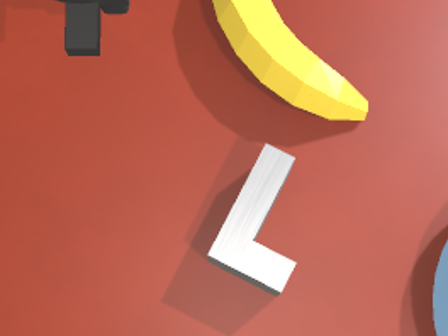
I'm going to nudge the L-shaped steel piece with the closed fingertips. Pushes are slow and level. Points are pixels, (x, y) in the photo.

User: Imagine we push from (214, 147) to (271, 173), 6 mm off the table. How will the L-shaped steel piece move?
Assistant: It slides, and turns clockwise by about 25° (seen from above).
